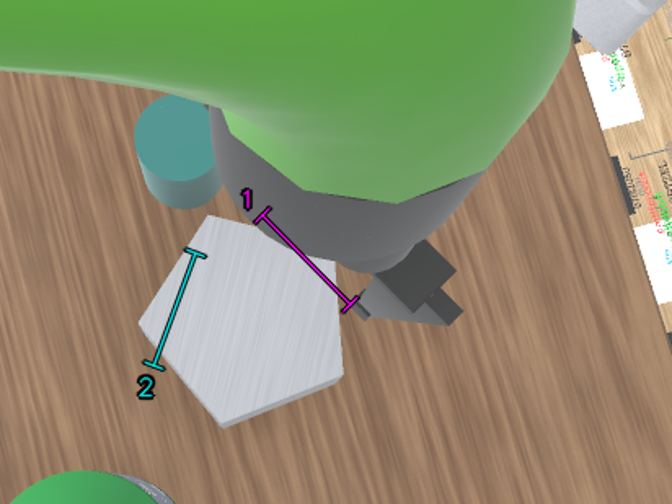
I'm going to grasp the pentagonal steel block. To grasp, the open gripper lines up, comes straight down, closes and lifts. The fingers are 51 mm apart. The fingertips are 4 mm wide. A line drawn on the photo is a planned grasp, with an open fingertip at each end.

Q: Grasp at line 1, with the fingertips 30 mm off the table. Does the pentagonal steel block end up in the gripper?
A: No
